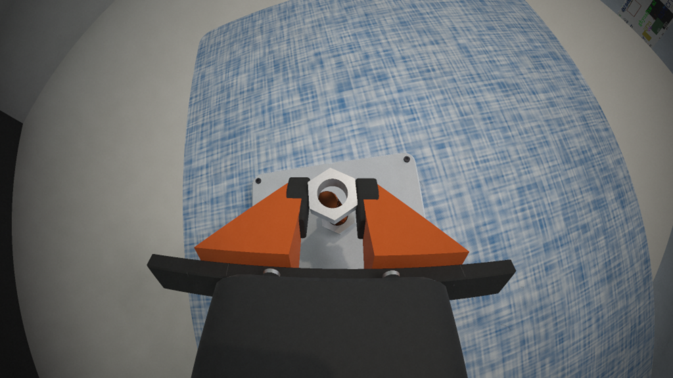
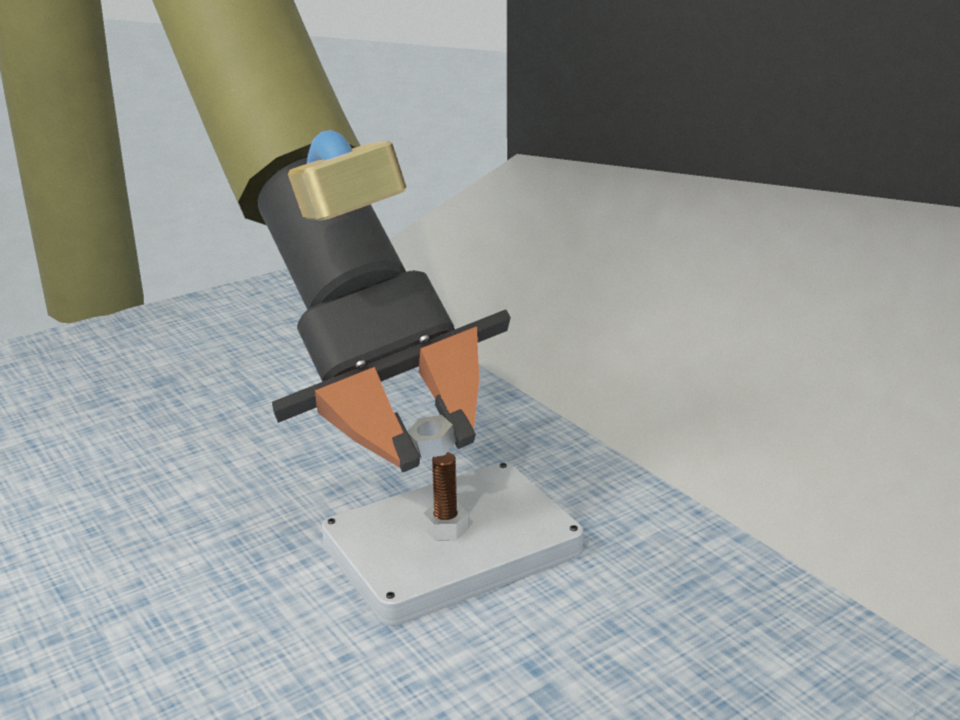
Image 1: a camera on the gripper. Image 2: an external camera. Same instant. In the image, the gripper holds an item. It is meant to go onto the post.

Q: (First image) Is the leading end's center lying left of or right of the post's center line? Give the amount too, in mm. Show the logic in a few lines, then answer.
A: Leading end at (332, 199), post at (325, 202)
Gap along the axis ≈ 7.9 mm
Pushed straight on, it lands at (335, 203)
Its miss has a component of 9.6 px right
Scale that way ≈ 2.1 px/mm
Offset = 9.6 / 2.1 = 4.6 mm
=> Right, 4.6 mm
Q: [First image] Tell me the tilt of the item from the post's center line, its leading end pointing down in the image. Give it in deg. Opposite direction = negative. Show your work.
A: Leading end at (332, 199)
10 mm back along its center line: (332, 193)
If it were straight, that would be at (327, 193)
The difference has a component of 0.4 px up in the image
At about 2.39 px/mm, that's 0.4 / 2.39 = 0.2 mm
Its tail end leans asin(0.2 / 10) = 1° that way, so its leading end points down in the image
=> +1
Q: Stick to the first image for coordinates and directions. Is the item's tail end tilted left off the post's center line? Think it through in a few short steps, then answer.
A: Leading end at (332, 199)
10 mm back along its center line: (332, 193)
If it were straight, that would be at (327, 193)
The difference has a component of 4.6 px right
At about 2.43 px/mm, that's 4.6 / 2.43 = 1.9 mm
Its tail end leans asin(1.9 / 10) = 11° that way, so its leading end points left
=> No
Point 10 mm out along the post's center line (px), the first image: (321, 197)
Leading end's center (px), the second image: (433, 445)
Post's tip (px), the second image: (443, 457)
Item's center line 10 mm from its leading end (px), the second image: (429, 428)
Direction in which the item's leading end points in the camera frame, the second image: [0.18, 0.83, 0.53]
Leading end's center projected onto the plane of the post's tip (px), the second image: (434, 459)
